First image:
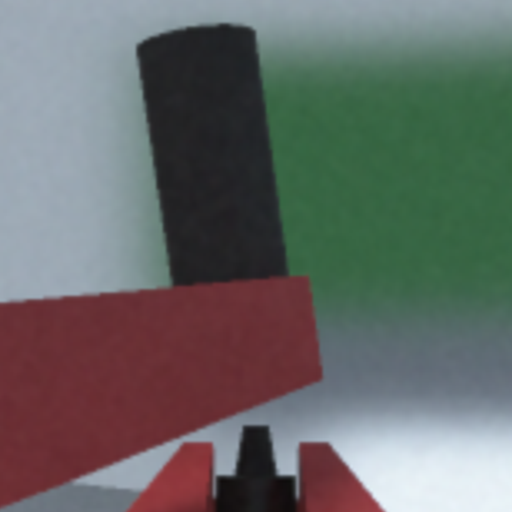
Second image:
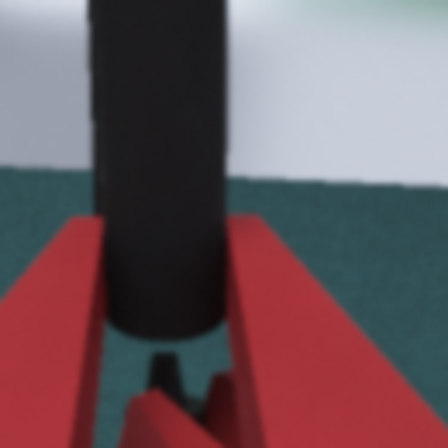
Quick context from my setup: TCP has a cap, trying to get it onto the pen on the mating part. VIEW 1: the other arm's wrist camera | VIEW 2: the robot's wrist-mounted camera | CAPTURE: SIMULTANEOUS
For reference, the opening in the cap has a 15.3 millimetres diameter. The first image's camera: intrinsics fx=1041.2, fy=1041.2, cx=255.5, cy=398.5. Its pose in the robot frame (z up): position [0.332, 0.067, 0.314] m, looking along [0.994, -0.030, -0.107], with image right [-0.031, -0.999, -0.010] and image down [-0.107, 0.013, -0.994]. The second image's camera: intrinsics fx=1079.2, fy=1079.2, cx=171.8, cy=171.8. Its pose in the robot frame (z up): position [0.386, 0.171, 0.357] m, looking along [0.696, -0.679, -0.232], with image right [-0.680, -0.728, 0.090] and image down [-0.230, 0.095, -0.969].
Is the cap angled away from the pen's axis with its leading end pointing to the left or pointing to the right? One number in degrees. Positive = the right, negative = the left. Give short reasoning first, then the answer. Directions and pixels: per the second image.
Leading end at [166, 315]
30 mm back along its center line: [163, 122]
If it were straight, that would be at [163, 115]
The difference has a component of 0.6 px to the right
At about 6.93 px/mm, that's 0.6 / 6.93 = 0.1 mm
Its rear end leans asin(0.1 / 30) = 0° that way
So: 0

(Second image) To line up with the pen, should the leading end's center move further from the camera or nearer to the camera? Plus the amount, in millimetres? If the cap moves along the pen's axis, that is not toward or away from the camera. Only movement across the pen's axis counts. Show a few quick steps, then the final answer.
The second image: leading end at [166, 315], pen at [164, 354]
The first image: leading end at [245, 381], pen at [256, 425]
Let g be the gap along the axis, d the offset away from the second image's camera, and s the offset to the right in the second image
s ≈ 0.3 mm
In the second image it looks 5.8 mm out along the axis: 0.96 g + 0.26 d = 5.8
In the first image it looks -1.7 mm across the axis (right is positive): 0.66 d + 0.75 s = -1.7
Solving: g = 6.8 mm, d = -2.9 mm
So: 2.9 mm further

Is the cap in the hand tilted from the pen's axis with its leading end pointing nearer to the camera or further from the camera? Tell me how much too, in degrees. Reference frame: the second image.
13° further
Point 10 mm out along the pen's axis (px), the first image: [256, 362]
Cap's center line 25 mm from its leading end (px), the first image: [222, 221]
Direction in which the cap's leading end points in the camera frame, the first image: [0.14, 0.98, 0.11]
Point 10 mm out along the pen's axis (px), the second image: [163, 290]
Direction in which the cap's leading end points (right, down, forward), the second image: [0.01, 0.95, 0.32]
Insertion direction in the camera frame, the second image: [0.02, 0.99, 0.10]
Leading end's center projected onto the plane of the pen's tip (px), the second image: [166, 359]
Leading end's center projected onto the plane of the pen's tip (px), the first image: [245, 424]
